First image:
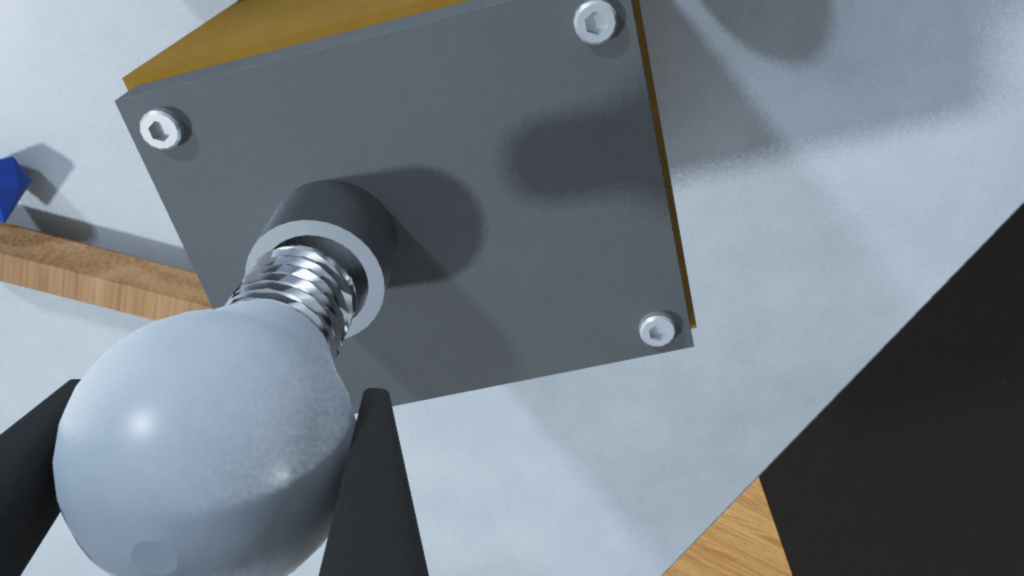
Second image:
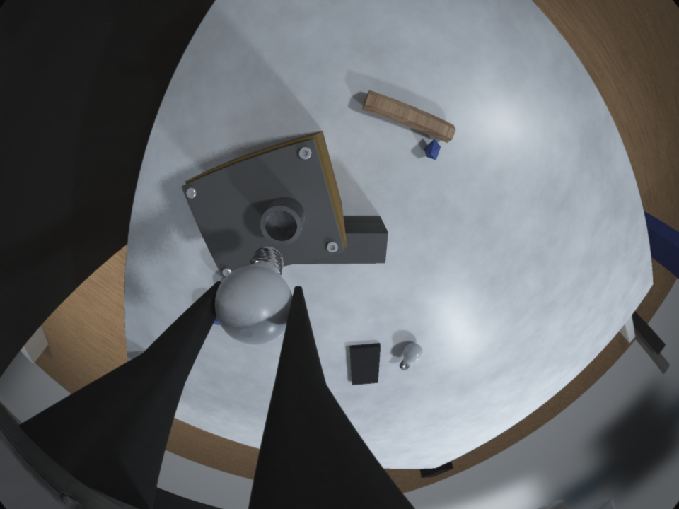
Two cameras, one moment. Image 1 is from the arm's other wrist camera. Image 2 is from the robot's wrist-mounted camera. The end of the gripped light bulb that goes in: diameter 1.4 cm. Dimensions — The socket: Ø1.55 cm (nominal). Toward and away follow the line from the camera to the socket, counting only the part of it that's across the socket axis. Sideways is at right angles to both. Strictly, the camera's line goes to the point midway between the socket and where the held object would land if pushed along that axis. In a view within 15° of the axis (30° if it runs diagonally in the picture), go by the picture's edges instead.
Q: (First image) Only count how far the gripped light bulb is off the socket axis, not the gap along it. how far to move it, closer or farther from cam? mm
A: farther, 8.9 mm
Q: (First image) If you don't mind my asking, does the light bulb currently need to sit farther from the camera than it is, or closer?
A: farther
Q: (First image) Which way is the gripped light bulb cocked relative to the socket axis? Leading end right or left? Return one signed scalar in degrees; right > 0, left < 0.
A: 2.5
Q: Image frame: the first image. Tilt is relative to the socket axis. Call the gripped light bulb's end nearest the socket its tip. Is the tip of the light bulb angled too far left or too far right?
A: Too far right
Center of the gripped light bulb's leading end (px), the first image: [303, 293]
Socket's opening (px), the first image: [315, 283]
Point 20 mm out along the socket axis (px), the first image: [280, 359]
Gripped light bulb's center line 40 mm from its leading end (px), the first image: [171, 528]
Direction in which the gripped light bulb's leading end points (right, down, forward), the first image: [0.06, -0.47, 0.88]
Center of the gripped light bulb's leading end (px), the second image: [268, 260]
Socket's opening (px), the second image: [280, 226]
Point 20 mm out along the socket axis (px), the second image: [272, 245]
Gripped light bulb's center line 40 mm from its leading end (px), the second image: [248, 325]
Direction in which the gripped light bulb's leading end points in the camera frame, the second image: [-0.08, -0.47, 0.88]
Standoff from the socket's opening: 17.7 mm
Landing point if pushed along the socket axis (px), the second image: [275, 242]
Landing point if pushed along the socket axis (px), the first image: [331, 231]
